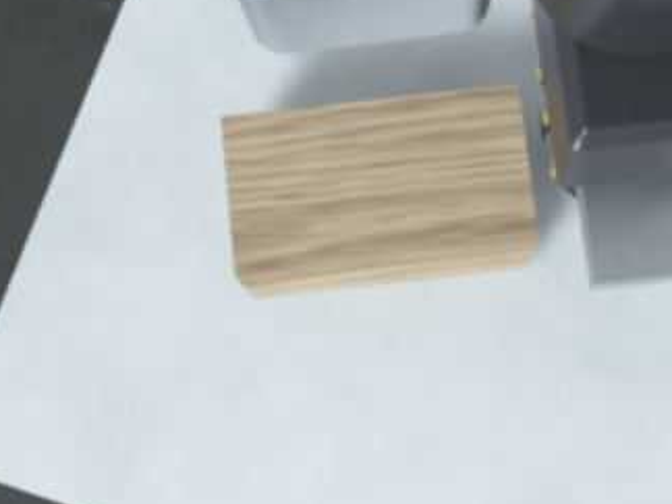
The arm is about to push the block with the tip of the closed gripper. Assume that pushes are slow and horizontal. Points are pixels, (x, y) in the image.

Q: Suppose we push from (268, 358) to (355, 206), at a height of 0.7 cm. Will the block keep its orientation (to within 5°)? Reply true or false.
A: false
